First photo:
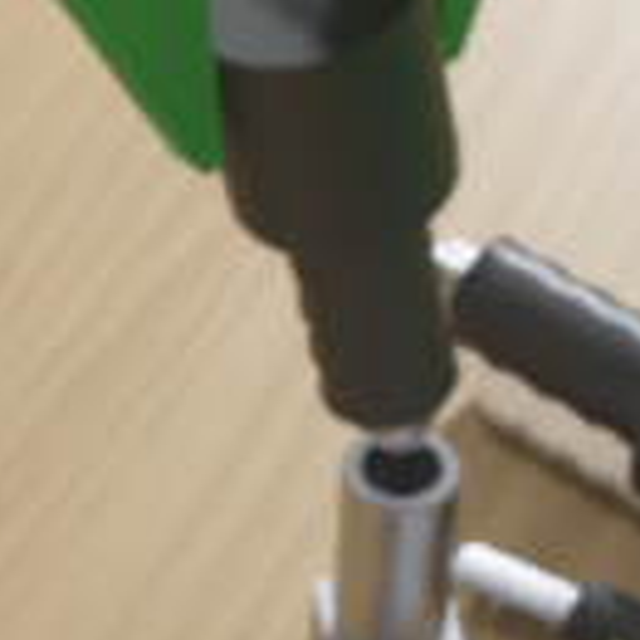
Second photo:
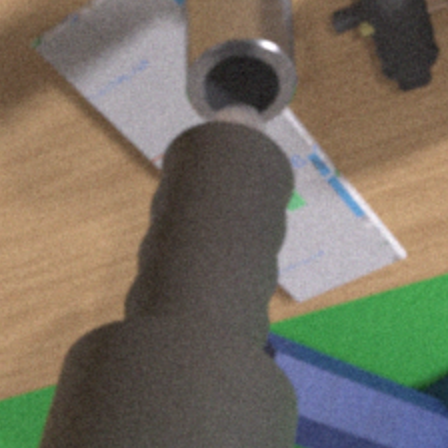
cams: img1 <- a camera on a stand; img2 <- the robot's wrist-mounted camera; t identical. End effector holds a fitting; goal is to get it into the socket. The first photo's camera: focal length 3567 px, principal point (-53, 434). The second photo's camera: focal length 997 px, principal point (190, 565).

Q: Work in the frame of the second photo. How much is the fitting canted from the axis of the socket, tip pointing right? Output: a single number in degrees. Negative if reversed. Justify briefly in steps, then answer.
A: Tip at (240, 121)
50 mm back along its center line: (183, 378)
If it were straight, that would be at (249, 401)
The difference has a component of 64.6 px left
At about 7.47 px/mm, that's 64.6 / 7.47 = 8.6 mm
Its rear end leans asin(8.6 / 50) = 10° that way, so its tip points right
So: 10

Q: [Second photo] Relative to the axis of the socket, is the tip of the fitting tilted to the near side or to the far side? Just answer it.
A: far side

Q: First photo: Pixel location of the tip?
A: (401, 434)

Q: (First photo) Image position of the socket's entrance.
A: (401, 466)

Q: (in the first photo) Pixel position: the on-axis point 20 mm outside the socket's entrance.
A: (408, 369)

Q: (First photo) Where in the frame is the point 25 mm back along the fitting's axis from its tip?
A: (375, 316)

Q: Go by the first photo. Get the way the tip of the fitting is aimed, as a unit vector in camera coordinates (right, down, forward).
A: [0.24, 0.65, 0.73]

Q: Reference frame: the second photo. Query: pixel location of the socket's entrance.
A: (241, 88)

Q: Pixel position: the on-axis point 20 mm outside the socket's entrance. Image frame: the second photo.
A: (244, 187)

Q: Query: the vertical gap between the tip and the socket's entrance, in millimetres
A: 7.0

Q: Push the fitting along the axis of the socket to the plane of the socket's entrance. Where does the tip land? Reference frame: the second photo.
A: (238, 88)

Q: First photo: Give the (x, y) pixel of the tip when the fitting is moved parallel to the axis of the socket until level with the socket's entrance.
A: (399, 467)
